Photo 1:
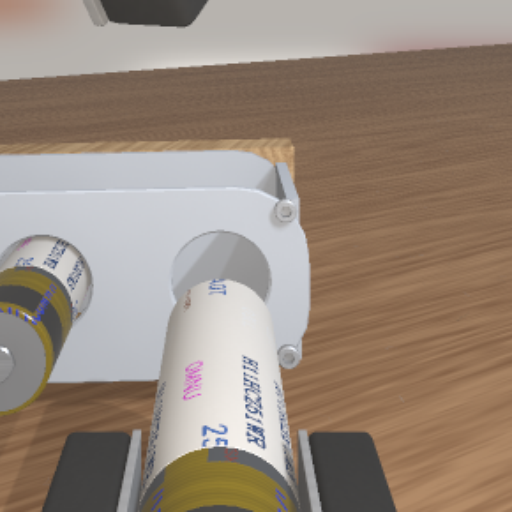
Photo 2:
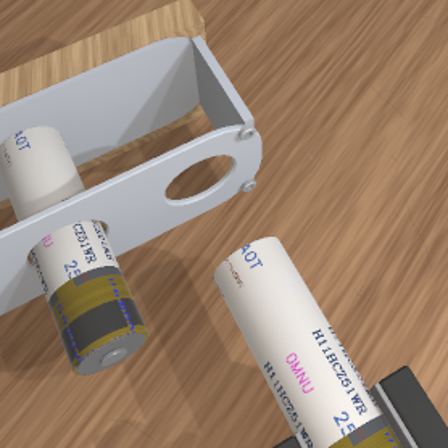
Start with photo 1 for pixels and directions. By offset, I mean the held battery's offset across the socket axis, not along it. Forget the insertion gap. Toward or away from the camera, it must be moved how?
Away from the camera
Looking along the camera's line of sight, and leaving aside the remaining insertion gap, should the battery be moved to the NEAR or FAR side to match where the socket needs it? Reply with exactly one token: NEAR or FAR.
FAR
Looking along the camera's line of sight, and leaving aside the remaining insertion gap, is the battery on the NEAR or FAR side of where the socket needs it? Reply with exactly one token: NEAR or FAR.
NEAR
